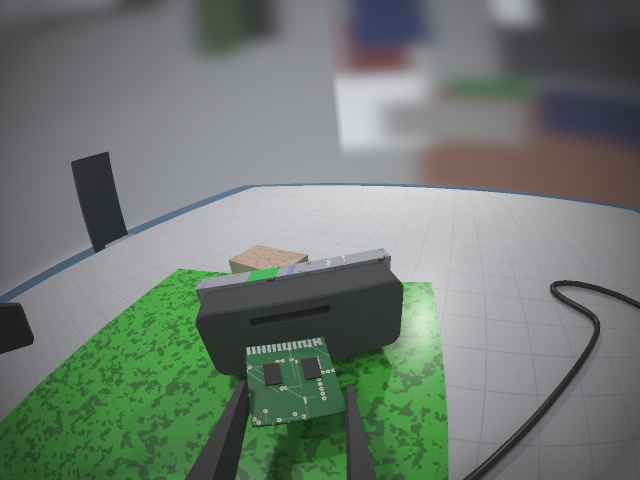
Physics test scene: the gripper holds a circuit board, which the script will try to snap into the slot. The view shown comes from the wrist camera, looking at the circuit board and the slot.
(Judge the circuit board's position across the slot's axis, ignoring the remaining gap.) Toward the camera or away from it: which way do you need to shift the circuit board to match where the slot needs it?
Toward
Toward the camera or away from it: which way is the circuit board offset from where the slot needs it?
Away
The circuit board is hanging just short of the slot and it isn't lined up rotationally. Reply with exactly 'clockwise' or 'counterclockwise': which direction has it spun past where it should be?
clockwise
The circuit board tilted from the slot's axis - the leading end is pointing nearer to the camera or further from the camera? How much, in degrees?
9° nearer
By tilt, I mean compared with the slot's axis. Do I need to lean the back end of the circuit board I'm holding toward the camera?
Yes.
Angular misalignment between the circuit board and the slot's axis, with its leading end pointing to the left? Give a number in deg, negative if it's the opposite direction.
+2
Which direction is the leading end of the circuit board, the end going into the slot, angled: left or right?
left
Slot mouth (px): x=290, y=316
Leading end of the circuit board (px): x=284, y=343
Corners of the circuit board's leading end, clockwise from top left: x=245, y=346, x=323, y=336, x=323, y=338, x=246, y=349
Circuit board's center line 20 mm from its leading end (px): x=293, y=386
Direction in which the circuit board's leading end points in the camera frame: [-0.23, -0.49, 0.84]
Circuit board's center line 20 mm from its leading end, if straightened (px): x=289, y=381
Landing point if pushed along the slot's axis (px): x=283, y=329
